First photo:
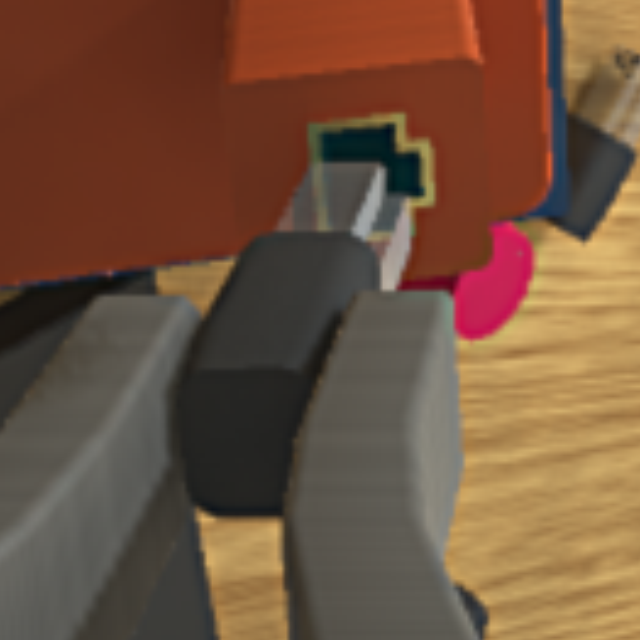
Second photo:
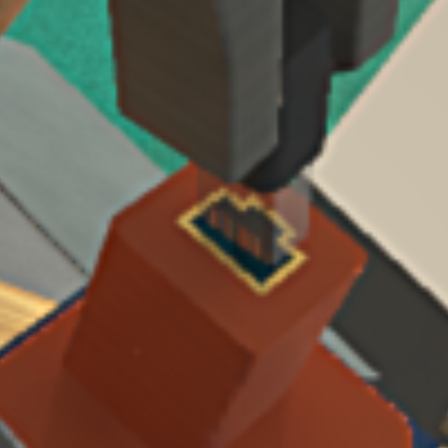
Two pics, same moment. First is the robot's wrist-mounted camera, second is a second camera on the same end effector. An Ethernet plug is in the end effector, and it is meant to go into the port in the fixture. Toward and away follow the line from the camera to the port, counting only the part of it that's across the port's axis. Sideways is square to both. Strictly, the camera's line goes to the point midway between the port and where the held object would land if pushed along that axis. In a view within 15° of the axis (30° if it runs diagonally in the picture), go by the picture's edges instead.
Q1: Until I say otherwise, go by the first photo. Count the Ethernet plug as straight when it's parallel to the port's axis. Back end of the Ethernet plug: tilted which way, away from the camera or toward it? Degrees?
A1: Toward the camera, 11°

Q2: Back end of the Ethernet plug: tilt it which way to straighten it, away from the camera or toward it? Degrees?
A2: Away from the camera, 11°

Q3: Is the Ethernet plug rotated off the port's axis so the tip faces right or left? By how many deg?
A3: right, 13°

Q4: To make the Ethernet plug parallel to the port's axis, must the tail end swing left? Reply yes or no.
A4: no

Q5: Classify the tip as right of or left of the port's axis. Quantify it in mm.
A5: left, 1.1 mm

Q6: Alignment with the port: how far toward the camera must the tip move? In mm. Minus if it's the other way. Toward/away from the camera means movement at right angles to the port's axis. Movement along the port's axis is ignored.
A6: 1.0
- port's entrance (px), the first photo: (362,180)
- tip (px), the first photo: (351,220)
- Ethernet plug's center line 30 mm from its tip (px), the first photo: (266,412)
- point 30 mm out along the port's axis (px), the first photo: (371,413)
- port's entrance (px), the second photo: (242,239)
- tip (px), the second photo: (252,226)
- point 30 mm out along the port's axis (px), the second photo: (324,68)
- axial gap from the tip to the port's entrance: 4.6 mm
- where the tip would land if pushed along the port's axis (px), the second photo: (241,249)
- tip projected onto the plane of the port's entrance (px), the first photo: (350,190)
